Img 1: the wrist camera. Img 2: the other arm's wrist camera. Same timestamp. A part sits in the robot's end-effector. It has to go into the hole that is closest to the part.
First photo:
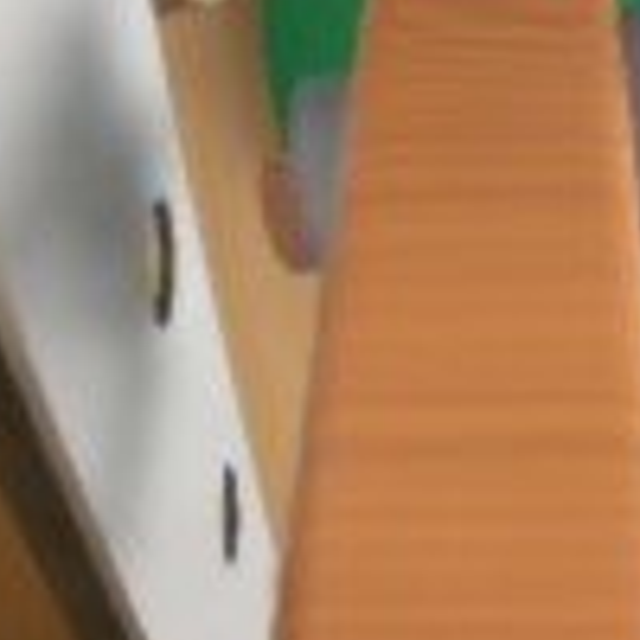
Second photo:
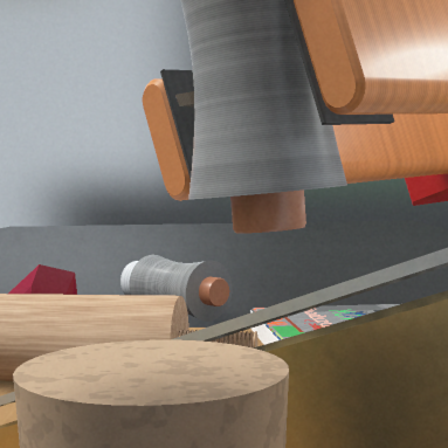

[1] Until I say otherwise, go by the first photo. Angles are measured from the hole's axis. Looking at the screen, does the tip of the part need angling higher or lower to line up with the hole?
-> Higher
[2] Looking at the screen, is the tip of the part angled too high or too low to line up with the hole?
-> Too low
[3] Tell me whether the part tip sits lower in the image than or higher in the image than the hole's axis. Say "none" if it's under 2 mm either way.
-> higher
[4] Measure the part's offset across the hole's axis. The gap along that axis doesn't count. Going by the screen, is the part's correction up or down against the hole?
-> The correction is down on the screen.
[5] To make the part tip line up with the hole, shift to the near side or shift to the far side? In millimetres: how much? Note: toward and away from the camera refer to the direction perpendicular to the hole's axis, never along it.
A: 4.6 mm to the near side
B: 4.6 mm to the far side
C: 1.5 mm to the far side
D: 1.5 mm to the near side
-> C
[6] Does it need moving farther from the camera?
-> Yes.
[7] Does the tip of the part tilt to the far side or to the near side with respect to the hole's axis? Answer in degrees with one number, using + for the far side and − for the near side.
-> 12
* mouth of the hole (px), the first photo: (162,262)
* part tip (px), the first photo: (281,217)
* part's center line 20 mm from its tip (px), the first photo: (461,173)
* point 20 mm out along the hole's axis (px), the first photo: (347,261)
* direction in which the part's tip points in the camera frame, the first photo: [-0.96, 0.24, 0.15]
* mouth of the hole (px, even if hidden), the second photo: (280,305)
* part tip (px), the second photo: (269,229)
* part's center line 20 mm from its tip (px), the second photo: (261,114)
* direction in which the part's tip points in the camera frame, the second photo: [0.09, 0.99, 0.11]
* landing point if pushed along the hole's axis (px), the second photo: (293,301)
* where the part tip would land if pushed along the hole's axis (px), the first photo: (159,218)
